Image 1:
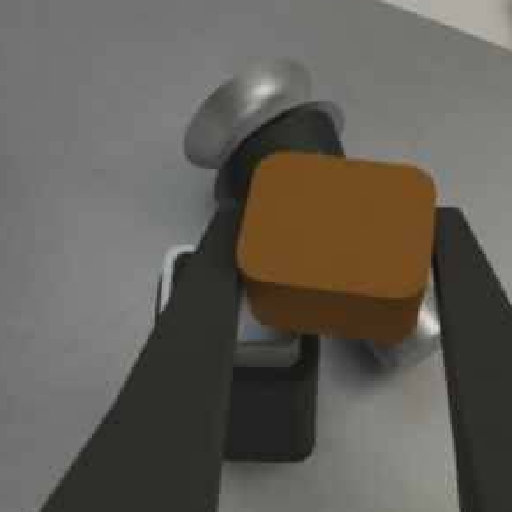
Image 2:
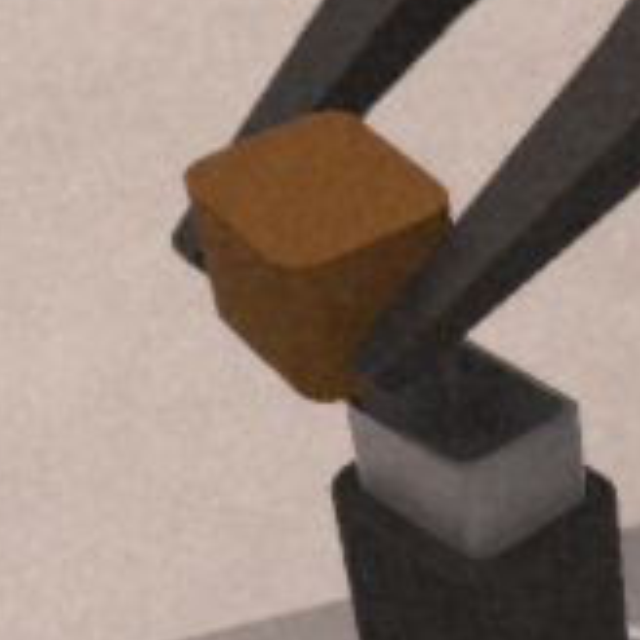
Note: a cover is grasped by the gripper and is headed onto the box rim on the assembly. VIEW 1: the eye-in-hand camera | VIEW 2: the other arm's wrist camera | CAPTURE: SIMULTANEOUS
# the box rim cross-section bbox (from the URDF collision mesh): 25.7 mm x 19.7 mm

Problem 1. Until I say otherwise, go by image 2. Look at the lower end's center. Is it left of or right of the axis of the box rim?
Left
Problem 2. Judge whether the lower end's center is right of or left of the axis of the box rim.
Left
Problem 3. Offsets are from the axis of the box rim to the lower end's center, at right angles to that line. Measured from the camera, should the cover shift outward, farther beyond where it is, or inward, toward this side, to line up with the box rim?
Inward
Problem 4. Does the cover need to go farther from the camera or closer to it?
Closer to the camera, by 15.1 mm.
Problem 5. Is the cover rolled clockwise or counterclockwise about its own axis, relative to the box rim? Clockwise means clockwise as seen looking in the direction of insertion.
Clockwise
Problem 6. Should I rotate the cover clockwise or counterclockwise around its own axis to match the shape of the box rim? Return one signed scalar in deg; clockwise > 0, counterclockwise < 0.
-8
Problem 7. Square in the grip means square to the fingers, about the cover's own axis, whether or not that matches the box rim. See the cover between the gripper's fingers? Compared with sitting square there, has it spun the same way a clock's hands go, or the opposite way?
It has spun the same way as a clock's hands, by 8°.
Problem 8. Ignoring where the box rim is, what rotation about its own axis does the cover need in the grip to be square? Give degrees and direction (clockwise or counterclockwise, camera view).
8° counterclockwise
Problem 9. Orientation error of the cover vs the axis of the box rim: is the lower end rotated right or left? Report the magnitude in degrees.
Right, 1 degree
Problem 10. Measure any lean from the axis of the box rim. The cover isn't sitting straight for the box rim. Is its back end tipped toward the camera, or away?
Toward
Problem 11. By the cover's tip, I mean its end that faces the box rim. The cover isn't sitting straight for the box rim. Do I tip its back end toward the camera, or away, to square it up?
Away
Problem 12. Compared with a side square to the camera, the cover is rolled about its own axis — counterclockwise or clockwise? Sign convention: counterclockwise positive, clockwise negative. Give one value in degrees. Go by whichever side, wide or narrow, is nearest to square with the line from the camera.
24
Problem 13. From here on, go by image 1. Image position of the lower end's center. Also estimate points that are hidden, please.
(338, 275)
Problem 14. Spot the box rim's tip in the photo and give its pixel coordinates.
(230, 295)
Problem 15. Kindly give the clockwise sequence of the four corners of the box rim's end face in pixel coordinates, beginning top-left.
(166, 245), (300, 248), (298, 347), (157, 343)
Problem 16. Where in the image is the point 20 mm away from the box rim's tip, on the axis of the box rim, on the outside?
(219, 250)
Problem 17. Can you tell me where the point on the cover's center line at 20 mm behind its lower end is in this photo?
(338, 221)
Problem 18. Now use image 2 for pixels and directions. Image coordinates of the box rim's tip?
(460, 401)
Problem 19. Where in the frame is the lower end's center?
(341, 321)
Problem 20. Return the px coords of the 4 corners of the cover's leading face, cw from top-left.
(203, 304), (363, 236), (484, 338), (318, 415)
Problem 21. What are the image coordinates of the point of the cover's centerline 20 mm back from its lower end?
(314, 185)
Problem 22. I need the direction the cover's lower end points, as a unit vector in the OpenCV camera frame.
[0.05, 0.69, 0.72]
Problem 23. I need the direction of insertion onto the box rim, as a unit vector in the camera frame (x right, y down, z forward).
[0.05, 0.74, 0.68]
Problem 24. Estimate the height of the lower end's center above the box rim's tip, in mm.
4.4 mm
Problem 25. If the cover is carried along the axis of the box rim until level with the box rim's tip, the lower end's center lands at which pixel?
(346, 350)
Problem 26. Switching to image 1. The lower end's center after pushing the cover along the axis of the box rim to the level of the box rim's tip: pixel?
(337, 284)
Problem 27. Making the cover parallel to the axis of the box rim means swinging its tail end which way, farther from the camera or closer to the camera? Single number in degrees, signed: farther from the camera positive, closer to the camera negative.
-3
